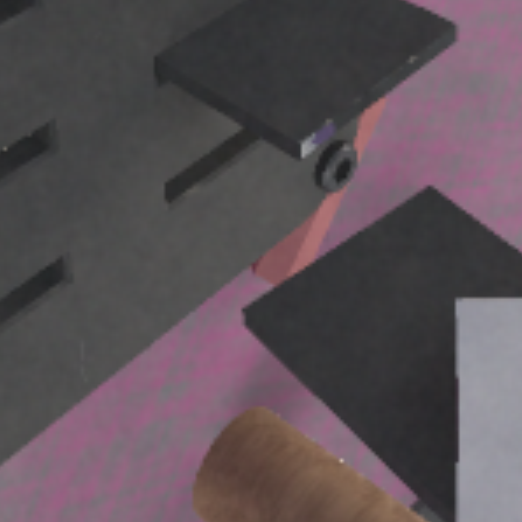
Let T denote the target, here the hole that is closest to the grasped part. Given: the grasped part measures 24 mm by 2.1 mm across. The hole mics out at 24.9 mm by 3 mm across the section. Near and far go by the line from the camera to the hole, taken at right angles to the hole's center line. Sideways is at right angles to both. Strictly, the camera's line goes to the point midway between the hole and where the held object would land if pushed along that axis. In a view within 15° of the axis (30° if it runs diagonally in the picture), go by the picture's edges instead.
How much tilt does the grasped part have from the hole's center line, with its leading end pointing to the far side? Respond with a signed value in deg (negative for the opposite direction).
8
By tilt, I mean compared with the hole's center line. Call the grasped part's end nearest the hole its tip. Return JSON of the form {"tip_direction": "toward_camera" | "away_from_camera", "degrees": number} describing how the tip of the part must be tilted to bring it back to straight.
{"tip_direction": "toward_camera", "degrees": 8}
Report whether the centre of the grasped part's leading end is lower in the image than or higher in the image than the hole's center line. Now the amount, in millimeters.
Lower, 5.0 mm
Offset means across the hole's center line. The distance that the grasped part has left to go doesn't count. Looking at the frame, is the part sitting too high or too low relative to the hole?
Too low
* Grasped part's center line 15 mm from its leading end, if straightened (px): (458, 328)
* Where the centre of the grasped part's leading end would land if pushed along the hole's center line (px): (209, 165)
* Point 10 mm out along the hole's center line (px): (318, 177)
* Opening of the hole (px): (252, 136)
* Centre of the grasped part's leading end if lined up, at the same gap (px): (383, 217)
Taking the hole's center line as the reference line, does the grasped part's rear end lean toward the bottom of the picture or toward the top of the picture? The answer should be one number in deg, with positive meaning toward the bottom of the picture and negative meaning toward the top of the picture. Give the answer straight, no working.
5
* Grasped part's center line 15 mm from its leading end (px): (441, 337)
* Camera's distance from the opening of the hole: 16.9 cm
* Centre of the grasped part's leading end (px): (340, 251)
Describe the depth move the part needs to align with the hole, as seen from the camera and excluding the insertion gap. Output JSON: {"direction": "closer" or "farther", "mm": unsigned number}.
{"direction": "farther", "mm": 4.3}
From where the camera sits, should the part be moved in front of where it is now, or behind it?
behind
